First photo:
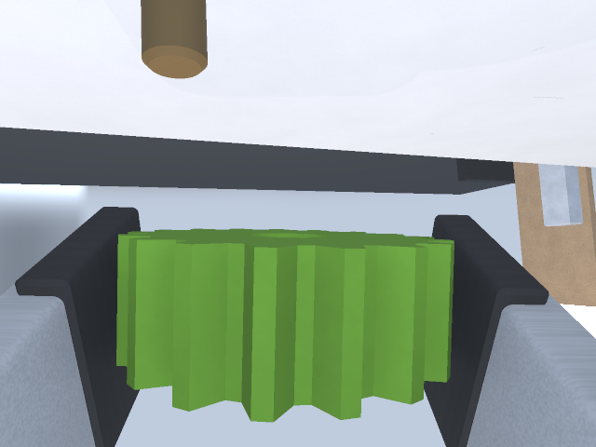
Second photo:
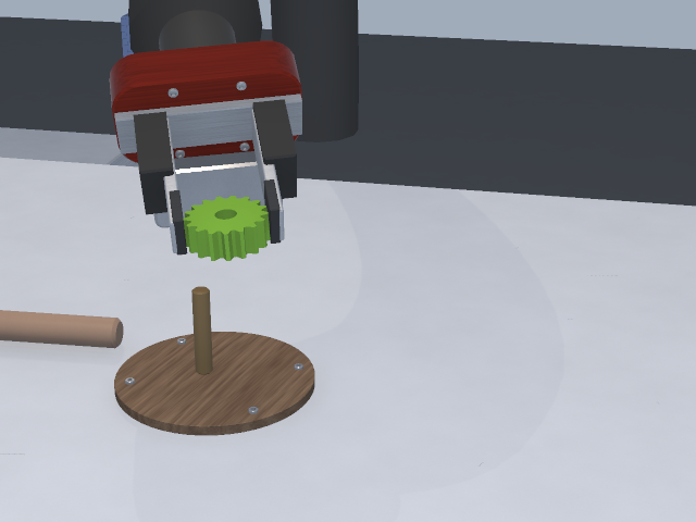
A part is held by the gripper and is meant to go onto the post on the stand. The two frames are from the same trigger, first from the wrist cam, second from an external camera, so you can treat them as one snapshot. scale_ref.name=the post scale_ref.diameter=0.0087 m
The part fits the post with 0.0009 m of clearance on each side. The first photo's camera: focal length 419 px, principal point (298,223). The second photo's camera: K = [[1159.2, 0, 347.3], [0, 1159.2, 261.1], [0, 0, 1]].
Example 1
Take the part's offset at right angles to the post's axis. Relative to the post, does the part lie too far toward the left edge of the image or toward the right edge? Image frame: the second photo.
It lies too far toward the right edge.
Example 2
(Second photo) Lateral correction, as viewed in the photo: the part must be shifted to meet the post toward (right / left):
Left
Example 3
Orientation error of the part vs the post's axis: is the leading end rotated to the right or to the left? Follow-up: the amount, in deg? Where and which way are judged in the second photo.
3° right
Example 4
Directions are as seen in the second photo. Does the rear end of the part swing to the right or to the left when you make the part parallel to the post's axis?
right
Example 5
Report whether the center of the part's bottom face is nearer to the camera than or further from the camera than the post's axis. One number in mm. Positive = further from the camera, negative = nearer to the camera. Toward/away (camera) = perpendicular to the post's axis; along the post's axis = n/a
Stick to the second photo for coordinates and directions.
2.6
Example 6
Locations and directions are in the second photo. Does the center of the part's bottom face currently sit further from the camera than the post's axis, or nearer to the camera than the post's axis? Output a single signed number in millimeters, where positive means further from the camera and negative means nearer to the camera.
2.6
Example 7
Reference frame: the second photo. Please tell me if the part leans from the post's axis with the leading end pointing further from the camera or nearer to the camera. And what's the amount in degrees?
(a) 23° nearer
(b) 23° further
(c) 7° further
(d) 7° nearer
c
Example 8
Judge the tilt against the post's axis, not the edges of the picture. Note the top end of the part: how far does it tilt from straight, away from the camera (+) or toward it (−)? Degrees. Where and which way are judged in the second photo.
-7°
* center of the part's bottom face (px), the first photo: (288,235)
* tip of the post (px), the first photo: (175,67)
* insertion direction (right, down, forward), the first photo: [-0.05, -1.00, 0.09]
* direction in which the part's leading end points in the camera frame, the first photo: [0.02, -1.00, -0.02]
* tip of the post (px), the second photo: (200,289)
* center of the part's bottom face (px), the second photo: (228,240)
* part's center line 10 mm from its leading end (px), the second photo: (226,222)
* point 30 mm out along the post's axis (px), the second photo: (197,231)
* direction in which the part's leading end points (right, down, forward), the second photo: [0.04, 0.87, 0.49]
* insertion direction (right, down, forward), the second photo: [-0.01, 0.92, 0.38]
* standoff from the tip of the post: 23.7 mm
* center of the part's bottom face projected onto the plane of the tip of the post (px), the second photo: (230,285)
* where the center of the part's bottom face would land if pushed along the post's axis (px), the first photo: (280,58)
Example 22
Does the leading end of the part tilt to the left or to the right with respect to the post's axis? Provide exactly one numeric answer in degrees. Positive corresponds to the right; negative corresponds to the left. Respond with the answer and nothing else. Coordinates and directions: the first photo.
3
